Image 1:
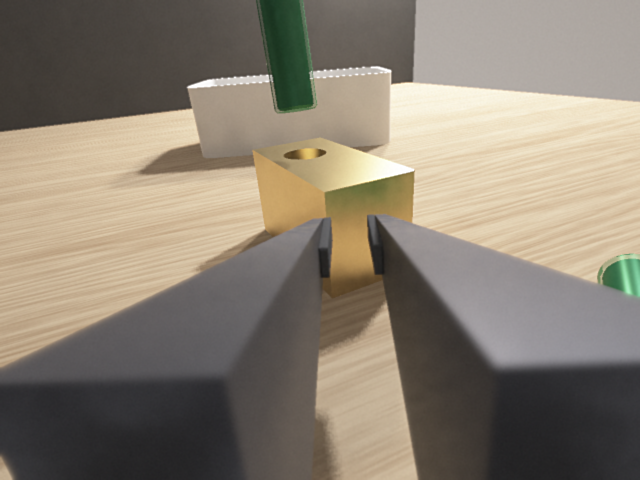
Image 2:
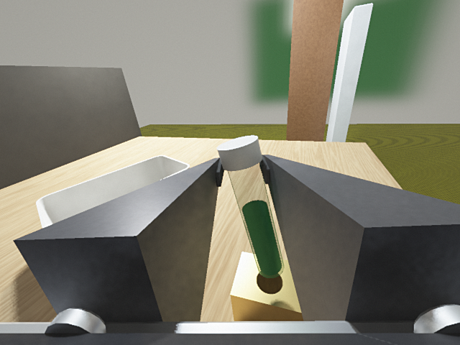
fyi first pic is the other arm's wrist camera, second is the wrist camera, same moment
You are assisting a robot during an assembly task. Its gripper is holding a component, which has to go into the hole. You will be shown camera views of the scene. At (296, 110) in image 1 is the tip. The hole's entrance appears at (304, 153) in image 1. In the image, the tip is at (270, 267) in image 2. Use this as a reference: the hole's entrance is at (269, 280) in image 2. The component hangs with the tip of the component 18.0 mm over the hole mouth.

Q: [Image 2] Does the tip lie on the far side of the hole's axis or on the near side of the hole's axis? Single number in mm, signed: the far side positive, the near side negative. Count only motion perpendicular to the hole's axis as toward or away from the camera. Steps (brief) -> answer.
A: Image 2: tip at (270, 267), hole at (269, 280)
Image 1: tip at (296, 110), hole at (304, 153)
Let g be the gap along the axis, d the offset away from image 2's camera, and s the offset to the right in image 2
s ≈ 0.9 mm
In image 2 it looks 7.8 mm out along the axis: 0.55 g + 0.84 d = 7.8
In image 1 it looks 17.0 mm out along the axis: 0.97 g + 0.11 d - 0.21 s = 17.0
Solving: g = 18.0 mm, d = -2.5 mm
So: -2.5
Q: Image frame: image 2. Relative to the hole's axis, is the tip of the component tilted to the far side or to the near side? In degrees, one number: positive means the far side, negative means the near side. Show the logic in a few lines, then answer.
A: Tip at (270, 267)
50 mm back along its center line: (253, 203)
If it were straight, that would be at (272, 205)
The difference has a component of 2.3 px to the far side
At about 1.11 px/mm, that's 2.3 / 1.11 = 2.1 mm
Its rear end leans asin(2.1 / 50) = 2° that way, so its tip points to the near side
So: -2
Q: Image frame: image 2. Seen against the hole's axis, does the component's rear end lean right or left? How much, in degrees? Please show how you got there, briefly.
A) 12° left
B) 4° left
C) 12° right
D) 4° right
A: Tip at (270, 267)
50 mm back along its center line: (253, 203)
If it were straight, that would be at (272, 205)
The difference has a component of 19.1 px left
At about 1.86 px/mm, that's 19.1 / 1.86 = 10.3 mm
Its rear end leans asin(10.3 / 50) = 12° that way, so its tip points right
So: A
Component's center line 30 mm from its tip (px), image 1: (283, 26)
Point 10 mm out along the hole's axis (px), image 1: (302, 129)
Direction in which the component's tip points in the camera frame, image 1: [0.14, 0.95, 0.29]
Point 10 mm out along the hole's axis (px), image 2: (269, 271)
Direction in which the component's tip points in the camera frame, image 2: [0.27, 0.89, 0.35]
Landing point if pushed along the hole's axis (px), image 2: (270, 284)
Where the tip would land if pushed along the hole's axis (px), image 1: (300, 155)
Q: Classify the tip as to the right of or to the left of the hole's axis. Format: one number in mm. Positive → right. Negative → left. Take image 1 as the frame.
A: -1.8
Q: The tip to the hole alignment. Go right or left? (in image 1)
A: Right
